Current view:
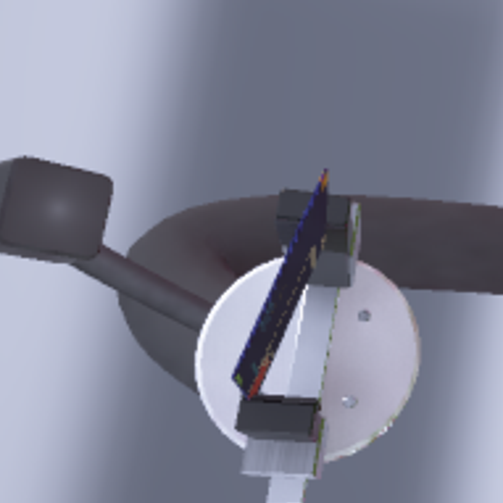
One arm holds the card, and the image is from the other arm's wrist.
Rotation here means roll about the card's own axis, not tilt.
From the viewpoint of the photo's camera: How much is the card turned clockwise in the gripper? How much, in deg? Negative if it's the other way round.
+12.7
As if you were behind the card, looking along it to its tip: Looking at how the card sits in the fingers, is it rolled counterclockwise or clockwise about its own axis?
Counterclockwise
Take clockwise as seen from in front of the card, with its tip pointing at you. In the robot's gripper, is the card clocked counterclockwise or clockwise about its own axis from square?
Clockwise
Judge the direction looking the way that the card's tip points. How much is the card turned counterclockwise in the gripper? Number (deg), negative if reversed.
+12.7
